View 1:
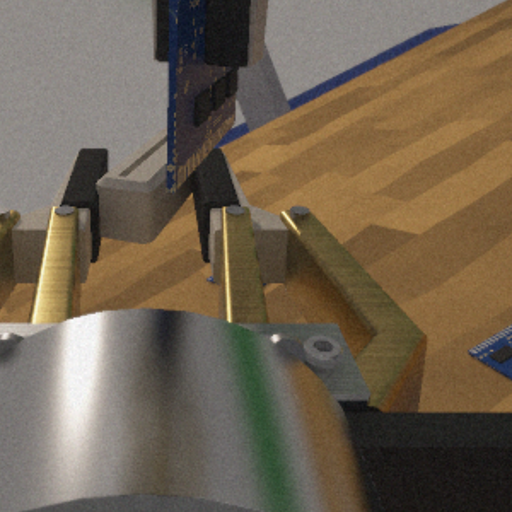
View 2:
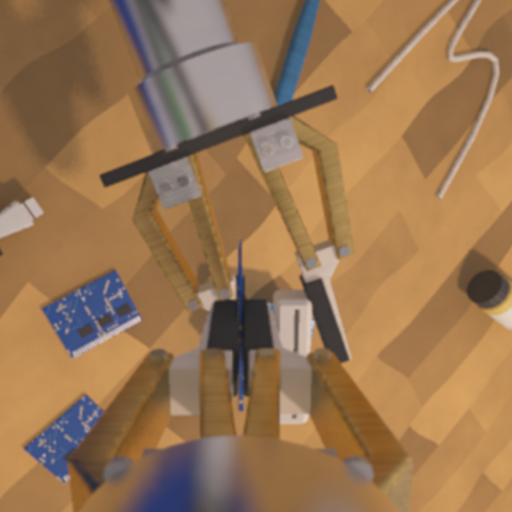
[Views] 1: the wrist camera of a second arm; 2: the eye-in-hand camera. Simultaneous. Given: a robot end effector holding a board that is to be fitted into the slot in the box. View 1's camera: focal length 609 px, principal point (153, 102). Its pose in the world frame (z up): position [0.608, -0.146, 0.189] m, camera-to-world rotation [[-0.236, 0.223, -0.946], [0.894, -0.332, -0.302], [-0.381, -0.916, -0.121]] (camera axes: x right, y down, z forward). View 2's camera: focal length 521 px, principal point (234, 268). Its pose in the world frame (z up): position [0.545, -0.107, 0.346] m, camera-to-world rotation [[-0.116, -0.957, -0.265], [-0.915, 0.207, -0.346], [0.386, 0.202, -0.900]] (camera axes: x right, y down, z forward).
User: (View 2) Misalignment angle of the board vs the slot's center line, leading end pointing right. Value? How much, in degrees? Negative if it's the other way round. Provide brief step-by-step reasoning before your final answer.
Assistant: Leading end at (240, 301)
30 mm back along its center line: (240, 329)
If it were straight, that would be at (240, 329)
The difference has a component of 0.0 px left
At about 2.82 px/mm, that's 0.0 / 2.82 = 0.0 mm
Its rear end leans asin(0.0 / 30) = 0° that way
=> 0

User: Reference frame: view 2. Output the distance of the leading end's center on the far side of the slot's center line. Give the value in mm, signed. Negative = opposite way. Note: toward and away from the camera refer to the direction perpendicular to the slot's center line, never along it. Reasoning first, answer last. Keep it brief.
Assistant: View 2: leading end at (240, 301), slot at (295, 365)
View 1: leading end at (206, 152), slot at (156, 147)
Let g be the gap along the axis, d the offset away from view 2's camera, and s the offset to the right in view 2
s ≈ -19.8 mm
In view 2 it looks -29.6 mm out along the axis: 0.45 g + 0.89 d + 0.08 s = -29.6
In view 1 it looks -1.1 mm out along the axis: 0.95 g + 0.29 d + 0.06 s = -1.1
Solving: g = 11.5 mm, d = -37.3 mm
=> -37.3

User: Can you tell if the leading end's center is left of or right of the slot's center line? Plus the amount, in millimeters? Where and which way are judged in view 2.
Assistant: 19.8 mm left
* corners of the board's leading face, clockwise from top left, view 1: (228, 124), (234, 125), (175, 192), (167, 191)
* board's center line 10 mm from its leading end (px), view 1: (207, 110)
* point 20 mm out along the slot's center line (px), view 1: (156, 81)
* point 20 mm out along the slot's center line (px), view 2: (300, 387)
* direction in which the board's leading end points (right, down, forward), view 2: [0.01, -0.27, 0.96]
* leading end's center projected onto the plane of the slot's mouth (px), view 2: (240, 292)
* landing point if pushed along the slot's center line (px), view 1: (205, 200)
